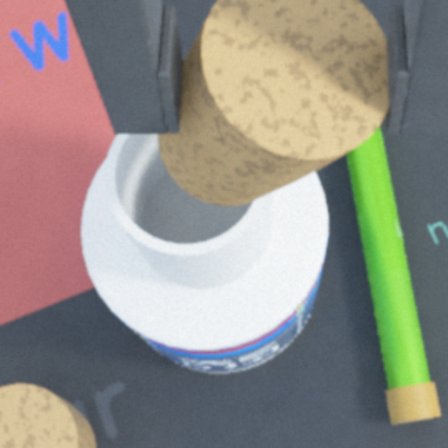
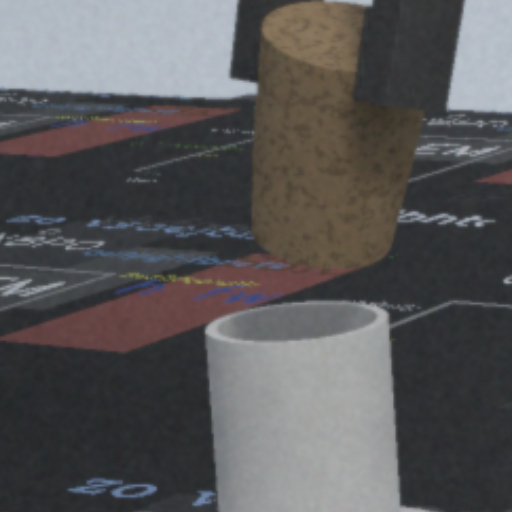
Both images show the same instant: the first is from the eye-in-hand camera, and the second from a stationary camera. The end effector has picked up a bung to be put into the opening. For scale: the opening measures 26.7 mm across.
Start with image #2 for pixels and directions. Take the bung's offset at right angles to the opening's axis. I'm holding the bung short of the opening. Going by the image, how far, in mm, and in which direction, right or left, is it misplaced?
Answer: 5.0 mm, right
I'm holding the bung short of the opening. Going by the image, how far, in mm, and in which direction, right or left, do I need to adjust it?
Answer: 5.0 mm, left
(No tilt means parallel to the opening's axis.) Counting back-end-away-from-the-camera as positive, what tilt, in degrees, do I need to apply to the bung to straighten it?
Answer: 17 degrees
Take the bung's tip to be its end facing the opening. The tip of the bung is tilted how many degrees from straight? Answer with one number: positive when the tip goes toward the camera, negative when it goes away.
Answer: -17°
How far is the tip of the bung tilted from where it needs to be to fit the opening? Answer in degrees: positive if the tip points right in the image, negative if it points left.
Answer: -10°
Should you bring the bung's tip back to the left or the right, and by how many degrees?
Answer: The right, 10°
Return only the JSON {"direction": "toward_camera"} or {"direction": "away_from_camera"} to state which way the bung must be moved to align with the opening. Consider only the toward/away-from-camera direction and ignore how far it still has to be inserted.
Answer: {"direction": "away_from_camera"}
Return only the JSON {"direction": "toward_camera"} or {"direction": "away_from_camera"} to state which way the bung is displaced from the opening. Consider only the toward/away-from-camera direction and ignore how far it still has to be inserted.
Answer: {"direction": "toward_camera"}
